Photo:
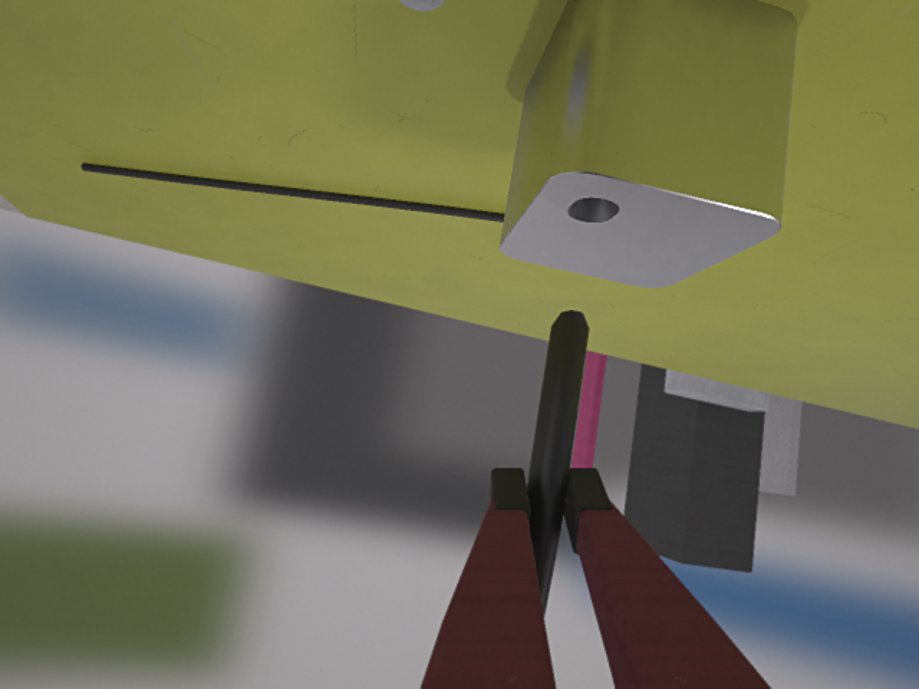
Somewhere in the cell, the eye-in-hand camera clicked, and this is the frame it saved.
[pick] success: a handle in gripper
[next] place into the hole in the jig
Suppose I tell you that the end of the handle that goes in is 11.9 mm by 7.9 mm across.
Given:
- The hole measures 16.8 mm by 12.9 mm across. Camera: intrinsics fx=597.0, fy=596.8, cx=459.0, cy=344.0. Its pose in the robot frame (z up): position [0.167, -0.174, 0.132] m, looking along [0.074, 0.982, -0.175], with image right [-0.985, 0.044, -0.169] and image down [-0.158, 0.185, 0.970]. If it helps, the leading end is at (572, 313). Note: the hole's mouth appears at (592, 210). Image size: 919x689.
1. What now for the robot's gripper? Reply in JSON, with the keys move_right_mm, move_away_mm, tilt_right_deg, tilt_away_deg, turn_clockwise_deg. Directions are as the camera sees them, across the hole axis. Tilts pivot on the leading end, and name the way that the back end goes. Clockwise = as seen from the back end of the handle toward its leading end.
{"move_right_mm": 1.7, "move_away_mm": -1.0, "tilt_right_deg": 0, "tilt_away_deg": 0, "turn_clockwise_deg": -17}

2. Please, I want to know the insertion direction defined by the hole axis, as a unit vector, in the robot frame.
[0.00, 0.00, -1.00]

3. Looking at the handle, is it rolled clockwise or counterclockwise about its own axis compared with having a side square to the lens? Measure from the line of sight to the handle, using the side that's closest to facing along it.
clockwise

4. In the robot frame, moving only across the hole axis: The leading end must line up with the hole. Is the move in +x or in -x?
-x

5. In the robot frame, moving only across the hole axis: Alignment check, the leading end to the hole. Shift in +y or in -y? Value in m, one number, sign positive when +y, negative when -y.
-0.001

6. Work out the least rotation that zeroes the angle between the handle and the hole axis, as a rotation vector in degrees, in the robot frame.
[0, 0, 0]

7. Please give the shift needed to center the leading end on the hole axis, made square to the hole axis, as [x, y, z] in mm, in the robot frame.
[-1.6, -1.2, 0.0]

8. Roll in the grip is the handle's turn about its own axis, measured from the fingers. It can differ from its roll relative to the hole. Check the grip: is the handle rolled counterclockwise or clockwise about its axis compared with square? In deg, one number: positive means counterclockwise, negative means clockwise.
-27
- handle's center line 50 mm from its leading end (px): (544, 500)
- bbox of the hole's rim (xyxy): [567, 197, 619, 222]
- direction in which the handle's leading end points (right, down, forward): [0.17, -0.97, 0.18]
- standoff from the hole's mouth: 0.030 m
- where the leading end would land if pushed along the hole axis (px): (586, 211)
